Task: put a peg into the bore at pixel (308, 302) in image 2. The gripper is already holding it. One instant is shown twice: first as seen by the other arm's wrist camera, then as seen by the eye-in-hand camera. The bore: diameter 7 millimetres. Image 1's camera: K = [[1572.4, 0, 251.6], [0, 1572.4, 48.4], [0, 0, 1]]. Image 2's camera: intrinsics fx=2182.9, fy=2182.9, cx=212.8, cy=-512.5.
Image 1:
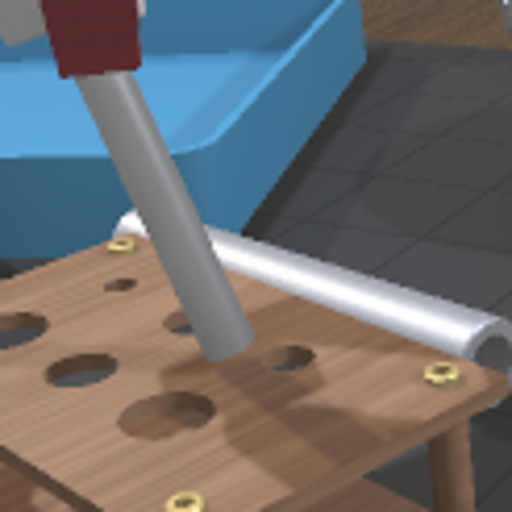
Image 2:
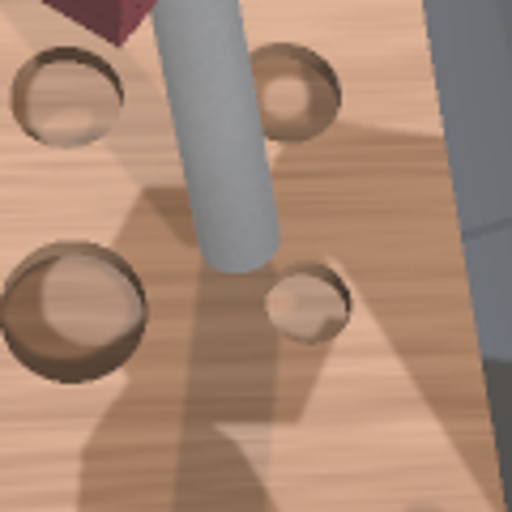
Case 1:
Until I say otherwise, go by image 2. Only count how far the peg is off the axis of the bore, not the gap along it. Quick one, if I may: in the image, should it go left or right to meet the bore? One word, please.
right
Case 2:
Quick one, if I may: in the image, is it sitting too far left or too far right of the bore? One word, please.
left
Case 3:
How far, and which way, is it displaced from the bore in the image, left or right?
6.6 mm left
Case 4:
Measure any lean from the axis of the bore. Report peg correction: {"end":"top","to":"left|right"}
{"end":"top","to":"right"}
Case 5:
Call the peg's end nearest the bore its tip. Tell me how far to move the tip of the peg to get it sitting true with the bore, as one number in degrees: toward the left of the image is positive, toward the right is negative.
15°
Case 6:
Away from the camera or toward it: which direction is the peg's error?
Away from the camera.
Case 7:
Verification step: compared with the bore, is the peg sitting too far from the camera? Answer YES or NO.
YES
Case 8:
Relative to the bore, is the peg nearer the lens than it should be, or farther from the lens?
Farther
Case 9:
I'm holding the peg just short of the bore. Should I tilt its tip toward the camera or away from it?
Away from the camera.
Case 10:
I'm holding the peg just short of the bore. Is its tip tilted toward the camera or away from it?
Toward the camera.
